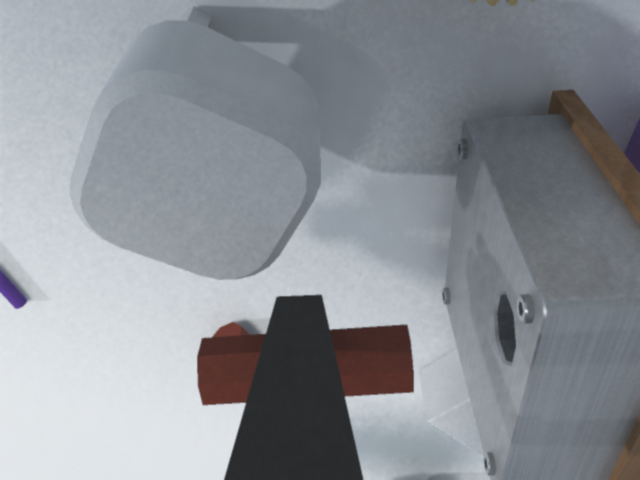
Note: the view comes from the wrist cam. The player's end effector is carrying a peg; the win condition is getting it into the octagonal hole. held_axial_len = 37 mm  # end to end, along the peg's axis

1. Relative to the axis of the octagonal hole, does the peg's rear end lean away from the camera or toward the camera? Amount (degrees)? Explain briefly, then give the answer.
If it were straight, the peg would be seen about 83° from end-on
It's seen about 85° from end-on
Its rear end leans 85 - 83 = 2° away from the camera, so its tip points toward the camera
Answer: away, 2°
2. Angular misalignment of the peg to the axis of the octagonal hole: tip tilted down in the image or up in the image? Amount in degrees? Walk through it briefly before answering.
Tip at (409,358)
30 mm back along its center line: (243,369)
If it were straight, that would be at (242,366)
The difference has a component of 2.6 px down in the image
At about 5.65 px/mm, that's 2.6 / 5.65 = 0.5 mm
Its rear end leans asin(0.5 / 30) = 1° that way, so its tip points up in the image
Answer: up, 1°
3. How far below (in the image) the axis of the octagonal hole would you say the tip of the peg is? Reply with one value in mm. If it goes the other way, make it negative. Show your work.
Tip at (409,358), octagonal hole at (504,328)
Gap along the axis ≈ 18.3 mm
Pushed straight in, it lands at (511,353)
Its miss has a component of 25.9 px down in the image
Scale that way ≈ 5.59 px/mm
Offset = 25.9 / 5.59 = 4.6 mm
Answer: +4.6
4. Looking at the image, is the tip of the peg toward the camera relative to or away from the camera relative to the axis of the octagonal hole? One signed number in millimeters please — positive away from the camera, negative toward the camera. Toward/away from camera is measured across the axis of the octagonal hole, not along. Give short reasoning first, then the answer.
Tip at (409,358), octagonal hole at (504,328)
Gap along the axis ≈ 18.3 mm
Pushed straight in, it lands at (511,353)
Its miss has a component of 5.1 px toward the camera
Scale that way ≈ 1.53 px/mm
Offset = 5.1 / 1.53 = 3.3 mm
Answer: -3.3
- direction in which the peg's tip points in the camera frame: [1.00, -0.07, -0.04]
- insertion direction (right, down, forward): [1.00, -0.05, -0.02]
